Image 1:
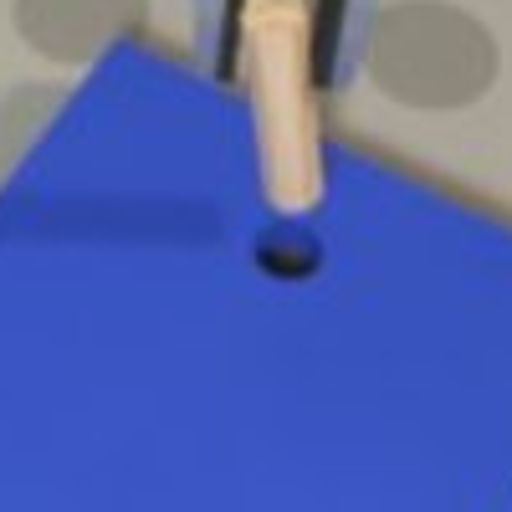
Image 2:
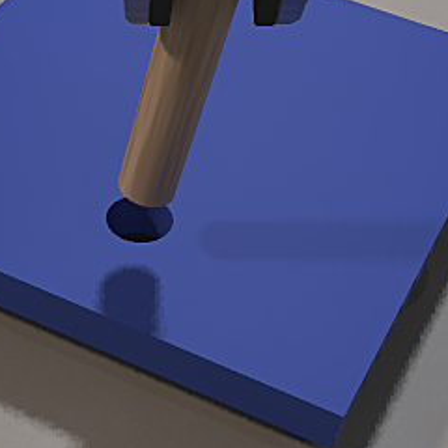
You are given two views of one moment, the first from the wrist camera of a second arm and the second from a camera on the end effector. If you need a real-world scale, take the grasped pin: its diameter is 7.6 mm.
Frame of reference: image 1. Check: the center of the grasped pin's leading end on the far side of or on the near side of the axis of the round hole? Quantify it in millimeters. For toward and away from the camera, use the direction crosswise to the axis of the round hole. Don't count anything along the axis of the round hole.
4 mm to the far side
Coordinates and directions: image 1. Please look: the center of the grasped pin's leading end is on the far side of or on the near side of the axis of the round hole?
far side
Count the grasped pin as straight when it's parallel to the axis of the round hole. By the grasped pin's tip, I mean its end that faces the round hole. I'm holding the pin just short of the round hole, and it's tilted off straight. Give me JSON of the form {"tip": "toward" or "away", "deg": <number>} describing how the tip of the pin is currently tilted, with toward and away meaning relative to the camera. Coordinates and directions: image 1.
{"tip": "away", "deg": 2}
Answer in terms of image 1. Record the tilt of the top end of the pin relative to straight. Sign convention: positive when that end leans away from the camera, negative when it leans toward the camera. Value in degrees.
-2°
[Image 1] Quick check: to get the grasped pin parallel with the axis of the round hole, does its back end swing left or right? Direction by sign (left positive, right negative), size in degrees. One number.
-9
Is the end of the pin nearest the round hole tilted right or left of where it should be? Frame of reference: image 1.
right
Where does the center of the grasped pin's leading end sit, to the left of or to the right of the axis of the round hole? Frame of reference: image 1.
left
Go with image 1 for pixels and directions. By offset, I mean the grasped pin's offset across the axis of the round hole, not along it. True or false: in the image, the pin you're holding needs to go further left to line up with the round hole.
False
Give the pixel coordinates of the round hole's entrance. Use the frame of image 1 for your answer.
(287,249)
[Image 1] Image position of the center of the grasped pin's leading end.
(293,187)
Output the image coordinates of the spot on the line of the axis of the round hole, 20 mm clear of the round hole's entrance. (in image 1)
(303,165)
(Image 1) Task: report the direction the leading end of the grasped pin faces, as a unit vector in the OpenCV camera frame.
[0.14, 0.55, 0.82]
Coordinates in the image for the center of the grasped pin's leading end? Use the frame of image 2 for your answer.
(146,187)
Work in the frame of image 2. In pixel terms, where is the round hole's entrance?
(139,218)
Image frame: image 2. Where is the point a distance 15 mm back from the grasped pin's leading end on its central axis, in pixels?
(176,86)
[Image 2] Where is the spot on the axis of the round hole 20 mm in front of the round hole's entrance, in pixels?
(151,93)
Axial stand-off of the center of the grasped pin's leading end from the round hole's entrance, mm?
9 mm
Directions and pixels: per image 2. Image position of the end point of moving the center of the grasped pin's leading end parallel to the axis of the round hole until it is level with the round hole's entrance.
(141,239)
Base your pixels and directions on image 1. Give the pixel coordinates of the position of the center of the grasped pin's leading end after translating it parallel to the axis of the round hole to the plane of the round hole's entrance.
(286,224)
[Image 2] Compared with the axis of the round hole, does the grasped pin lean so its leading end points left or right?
left
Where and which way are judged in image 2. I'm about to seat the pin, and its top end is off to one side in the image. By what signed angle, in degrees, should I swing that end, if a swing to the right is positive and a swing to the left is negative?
-9°
